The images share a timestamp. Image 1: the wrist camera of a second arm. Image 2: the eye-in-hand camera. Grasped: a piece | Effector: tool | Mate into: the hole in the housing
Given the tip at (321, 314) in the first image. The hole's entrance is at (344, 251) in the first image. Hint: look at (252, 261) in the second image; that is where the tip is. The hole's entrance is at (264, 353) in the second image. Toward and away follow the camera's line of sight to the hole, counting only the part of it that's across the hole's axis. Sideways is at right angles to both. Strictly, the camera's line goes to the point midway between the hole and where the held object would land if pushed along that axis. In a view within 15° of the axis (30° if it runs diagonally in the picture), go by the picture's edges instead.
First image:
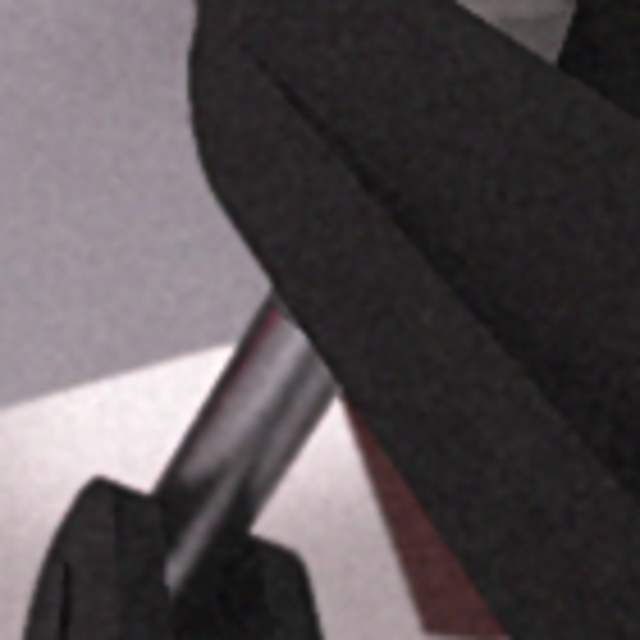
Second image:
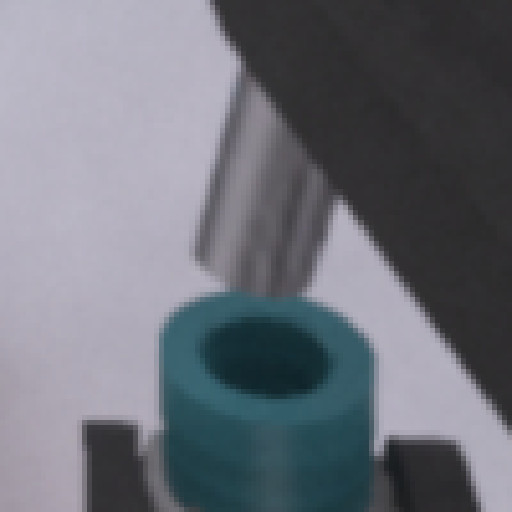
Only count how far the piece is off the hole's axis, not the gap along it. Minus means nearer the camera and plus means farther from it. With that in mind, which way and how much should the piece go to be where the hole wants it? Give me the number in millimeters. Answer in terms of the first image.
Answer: -1.6 mm

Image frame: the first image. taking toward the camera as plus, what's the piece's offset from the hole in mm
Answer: -1.6 mm

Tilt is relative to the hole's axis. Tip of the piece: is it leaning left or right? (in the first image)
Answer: Right.

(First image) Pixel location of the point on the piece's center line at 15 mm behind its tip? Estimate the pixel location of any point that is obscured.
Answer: (235, 452)

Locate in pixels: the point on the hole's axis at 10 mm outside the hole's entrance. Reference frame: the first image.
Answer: (312, 357)

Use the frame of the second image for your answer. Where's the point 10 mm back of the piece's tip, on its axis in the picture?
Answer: (285, 144)

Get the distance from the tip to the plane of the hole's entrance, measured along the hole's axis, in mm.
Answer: 7.0

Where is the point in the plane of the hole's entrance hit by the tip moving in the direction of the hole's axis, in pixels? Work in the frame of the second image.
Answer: (252, 338)

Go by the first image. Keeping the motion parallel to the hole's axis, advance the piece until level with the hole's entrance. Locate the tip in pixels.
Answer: (343, 239)

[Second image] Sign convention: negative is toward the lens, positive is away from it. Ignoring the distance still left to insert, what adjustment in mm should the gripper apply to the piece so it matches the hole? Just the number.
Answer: -1.5

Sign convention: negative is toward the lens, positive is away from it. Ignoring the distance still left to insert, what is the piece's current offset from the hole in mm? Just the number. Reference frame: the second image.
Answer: 1.5
